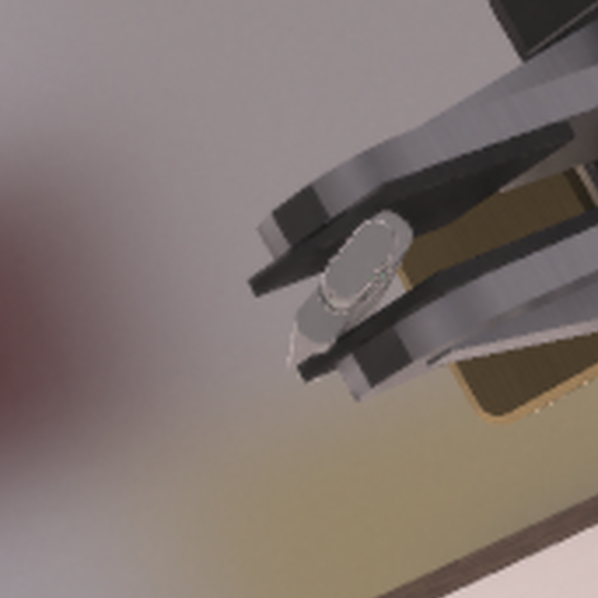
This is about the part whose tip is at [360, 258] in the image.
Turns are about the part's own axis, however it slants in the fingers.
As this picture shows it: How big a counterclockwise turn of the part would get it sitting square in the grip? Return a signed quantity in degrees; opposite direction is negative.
-21.2
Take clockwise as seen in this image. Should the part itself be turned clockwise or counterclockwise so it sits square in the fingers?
Clockwise
